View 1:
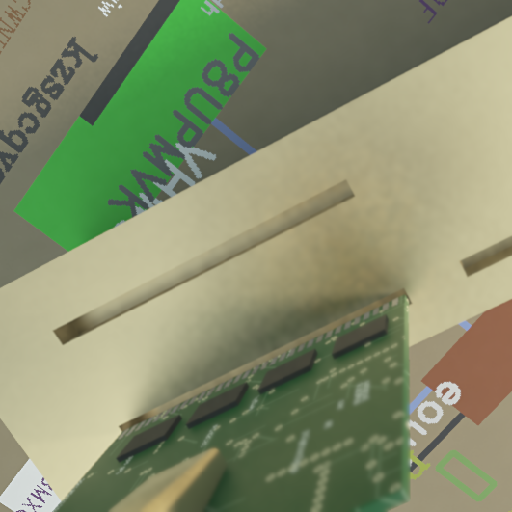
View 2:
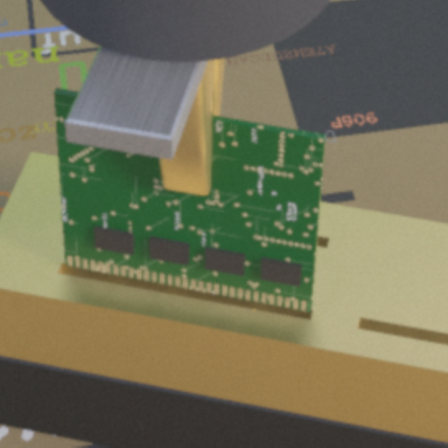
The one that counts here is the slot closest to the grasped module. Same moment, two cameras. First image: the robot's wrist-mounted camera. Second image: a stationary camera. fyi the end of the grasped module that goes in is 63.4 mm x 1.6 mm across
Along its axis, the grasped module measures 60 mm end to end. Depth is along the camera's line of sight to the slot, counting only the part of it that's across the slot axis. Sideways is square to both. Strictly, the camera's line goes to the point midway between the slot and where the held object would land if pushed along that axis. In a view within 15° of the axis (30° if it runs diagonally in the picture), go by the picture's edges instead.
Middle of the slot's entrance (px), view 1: [260, 366]
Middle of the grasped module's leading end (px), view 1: [261, 367]
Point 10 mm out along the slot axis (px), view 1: [247, 389]
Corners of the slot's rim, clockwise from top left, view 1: [118, 426], [403, 287], [412, 303], [127, 439]
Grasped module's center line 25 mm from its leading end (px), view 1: [223, 435]
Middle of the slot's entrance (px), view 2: [184, 290]
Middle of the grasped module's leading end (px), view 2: [187, 286]
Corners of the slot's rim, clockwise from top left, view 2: [62, 262], [313, 308], [310, 320], [57, 273]
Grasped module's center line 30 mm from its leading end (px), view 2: [187, 203]
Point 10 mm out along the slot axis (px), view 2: [183, 263]
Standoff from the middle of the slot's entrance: 2 mm
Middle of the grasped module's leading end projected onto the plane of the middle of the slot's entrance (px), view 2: [187, 290]
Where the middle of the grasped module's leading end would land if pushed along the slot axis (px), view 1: [263, 364]

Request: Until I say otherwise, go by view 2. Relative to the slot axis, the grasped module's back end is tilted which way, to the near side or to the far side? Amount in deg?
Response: 0 degrees

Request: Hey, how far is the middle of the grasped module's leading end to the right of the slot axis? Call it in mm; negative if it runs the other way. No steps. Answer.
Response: +1

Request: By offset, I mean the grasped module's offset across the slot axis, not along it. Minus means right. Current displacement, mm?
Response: -1 mm

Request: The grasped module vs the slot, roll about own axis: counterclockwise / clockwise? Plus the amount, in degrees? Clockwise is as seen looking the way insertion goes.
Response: 0 degrees
